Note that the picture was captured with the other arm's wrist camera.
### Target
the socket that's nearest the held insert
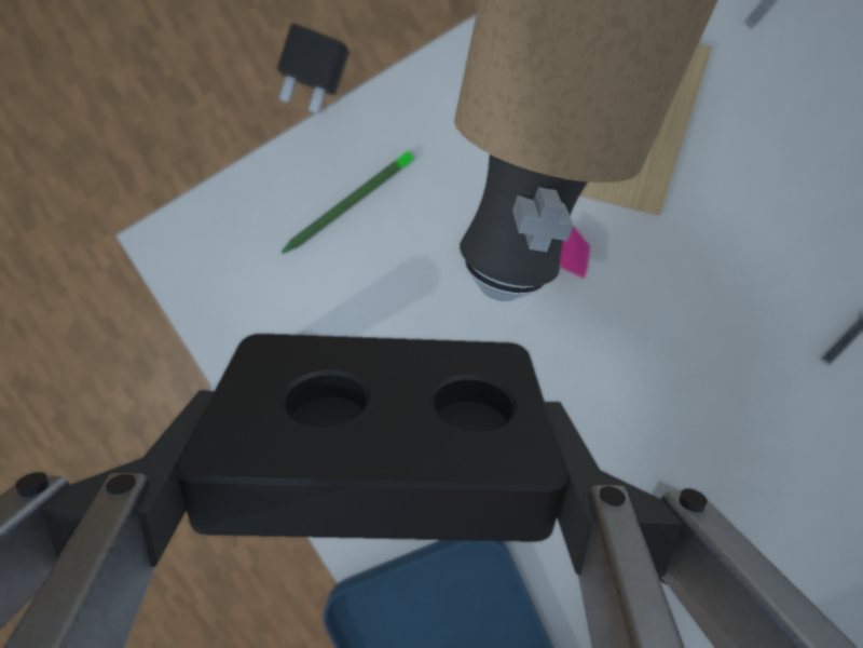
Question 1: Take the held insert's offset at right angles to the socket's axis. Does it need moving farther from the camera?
Yes.

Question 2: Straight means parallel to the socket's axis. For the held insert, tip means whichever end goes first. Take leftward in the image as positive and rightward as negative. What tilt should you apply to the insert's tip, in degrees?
-8.3°

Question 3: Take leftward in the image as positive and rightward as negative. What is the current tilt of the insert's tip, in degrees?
8.3°

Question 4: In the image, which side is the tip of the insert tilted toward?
Left

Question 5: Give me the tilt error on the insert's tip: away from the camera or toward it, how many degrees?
Away from the camera, 6.3°

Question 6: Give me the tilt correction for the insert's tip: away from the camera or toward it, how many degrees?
Toward the camera, 6.3°

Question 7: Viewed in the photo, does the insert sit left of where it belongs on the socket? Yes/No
No

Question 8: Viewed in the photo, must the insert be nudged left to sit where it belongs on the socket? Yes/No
Yes

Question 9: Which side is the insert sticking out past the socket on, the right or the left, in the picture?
right
